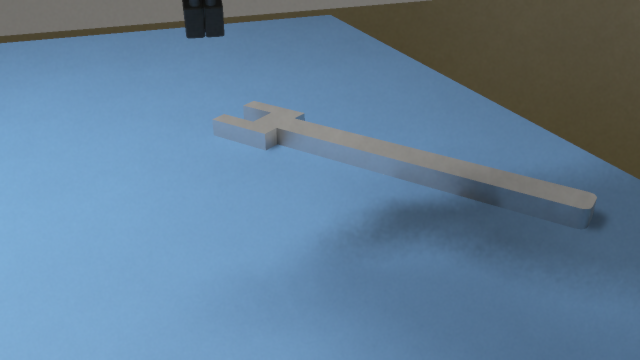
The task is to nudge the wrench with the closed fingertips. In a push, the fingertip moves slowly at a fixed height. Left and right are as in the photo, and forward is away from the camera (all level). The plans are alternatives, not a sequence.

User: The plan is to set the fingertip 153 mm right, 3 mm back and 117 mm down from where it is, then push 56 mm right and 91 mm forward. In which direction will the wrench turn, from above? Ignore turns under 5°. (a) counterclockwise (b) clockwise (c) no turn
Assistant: a

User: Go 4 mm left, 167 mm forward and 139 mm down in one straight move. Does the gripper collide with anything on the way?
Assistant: Yes.

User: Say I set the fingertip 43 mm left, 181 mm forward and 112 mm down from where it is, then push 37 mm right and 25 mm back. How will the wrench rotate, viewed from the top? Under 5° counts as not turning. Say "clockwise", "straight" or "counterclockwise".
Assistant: straight

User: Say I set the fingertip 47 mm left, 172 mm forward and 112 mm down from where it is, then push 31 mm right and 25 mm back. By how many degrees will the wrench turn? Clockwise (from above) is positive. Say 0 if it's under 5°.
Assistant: 0

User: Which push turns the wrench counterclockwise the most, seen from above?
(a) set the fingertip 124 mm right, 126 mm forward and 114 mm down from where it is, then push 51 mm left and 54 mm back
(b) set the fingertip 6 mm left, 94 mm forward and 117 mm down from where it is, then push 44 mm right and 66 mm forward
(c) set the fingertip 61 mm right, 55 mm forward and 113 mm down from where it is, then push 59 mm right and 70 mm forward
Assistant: (c)
